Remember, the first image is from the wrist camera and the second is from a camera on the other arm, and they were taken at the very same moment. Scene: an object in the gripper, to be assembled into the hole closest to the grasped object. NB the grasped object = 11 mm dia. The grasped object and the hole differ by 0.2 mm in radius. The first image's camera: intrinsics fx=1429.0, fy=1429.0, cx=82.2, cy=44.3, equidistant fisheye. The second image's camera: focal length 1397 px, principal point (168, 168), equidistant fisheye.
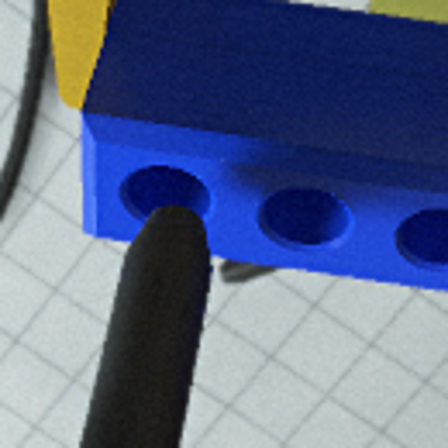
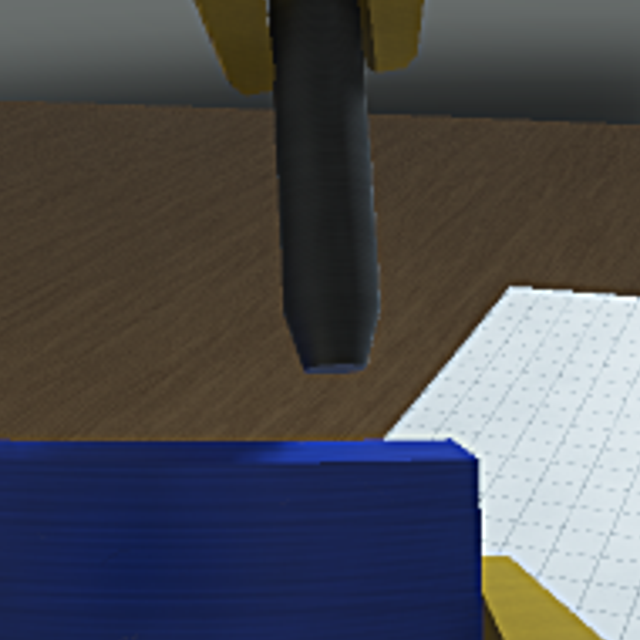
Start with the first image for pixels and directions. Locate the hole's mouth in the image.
(167, 199)
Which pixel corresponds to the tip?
(177, 223)
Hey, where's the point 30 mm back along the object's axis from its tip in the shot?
(133, 429)
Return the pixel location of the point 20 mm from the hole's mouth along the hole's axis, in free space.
(136, 320)
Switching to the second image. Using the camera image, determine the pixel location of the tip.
(334, 369)
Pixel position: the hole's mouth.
(352, 446)
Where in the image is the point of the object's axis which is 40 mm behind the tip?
(315, 35)
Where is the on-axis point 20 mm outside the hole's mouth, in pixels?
(348, 275)
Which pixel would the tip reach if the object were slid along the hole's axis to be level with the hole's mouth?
(336, 443)
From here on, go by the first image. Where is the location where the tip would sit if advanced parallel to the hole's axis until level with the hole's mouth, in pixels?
(188, 175)
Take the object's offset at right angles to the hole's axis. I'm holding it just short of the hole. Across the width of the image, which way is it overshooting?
To the right.
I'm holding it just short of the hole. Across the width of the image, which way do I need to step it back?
To the left.
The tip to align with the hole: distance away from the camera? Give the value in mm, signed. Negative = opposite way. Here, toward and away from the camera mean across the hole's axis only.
5.7
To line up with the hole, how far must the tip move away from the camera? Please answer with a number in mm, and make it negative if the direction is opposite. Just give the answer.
5.7
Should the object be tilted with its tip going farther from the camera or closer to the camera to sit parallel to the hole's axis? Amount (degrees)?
farther, 2°
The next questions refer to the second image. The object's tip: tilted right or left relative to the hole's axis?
right
